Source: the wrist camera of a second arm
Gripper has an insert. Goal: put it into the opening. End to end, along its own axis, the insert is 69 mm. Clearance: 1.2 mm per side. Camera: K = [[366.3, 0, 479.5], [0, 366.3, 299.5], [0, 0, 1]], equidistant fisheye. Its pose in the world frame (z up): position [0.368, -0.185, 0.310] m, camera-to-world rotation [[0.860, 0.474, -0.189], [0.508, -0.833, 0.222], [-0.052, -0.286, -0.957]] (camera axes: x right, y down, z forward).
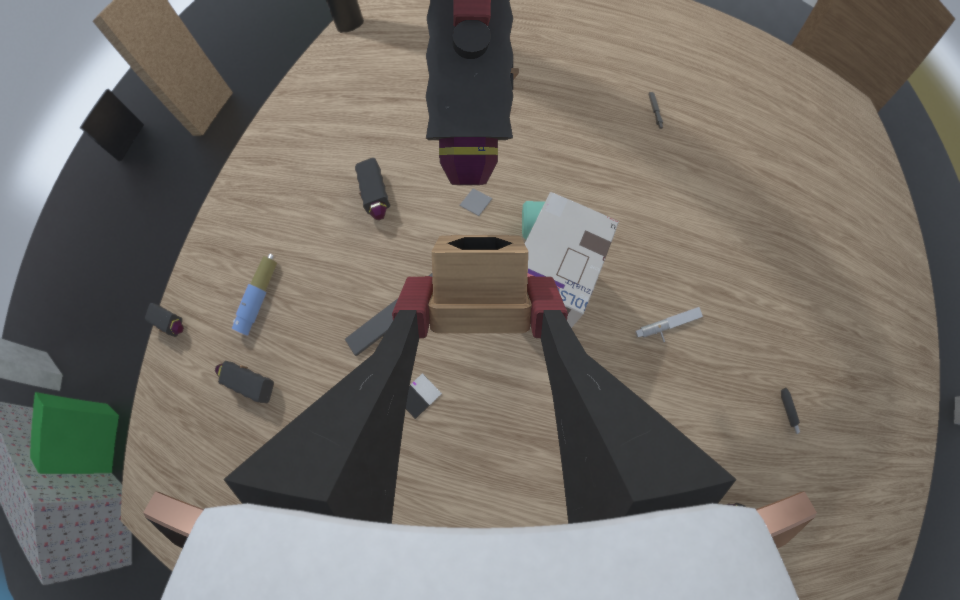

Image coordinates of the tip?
(468, 184)
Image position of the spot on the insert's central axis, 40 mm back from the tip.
(468, 56)
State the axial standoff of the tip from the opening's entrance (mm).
17.5 mm
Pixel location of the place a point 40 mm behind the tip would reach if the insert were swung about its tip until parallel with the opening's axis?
(468, 56)
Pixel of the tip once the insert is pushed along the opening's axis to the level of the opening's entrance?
(469, 240)
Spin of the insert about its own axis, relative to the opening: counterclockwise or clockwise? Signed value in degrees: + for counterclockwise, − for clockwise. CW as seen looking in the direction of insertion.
4
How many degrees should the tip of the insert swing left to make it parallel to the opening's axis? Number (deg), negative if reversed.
0
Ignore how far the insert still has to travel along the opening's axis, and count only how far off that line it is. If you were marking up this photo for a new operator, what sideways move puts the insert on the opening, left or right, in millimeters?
Right, 3.3 mm
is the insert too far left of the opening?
yes
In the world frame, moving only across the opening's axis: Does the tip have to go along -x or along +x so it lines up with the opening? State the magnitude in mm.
+x, 4.2 mm
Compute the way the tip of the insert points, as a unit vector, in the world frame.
[0.37, -0.69, -0.62]
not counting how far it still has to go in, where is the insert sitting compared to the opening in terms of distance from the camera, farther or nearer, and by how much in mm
farther, 3.8 mm
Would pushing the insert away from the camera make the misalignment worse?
Yes
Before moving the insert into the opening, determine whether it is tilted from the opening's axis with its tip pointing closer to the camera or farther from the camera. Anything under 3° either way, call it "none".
none
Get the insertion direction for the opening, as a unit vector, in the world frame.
[0.37, -0.69, -0.62]
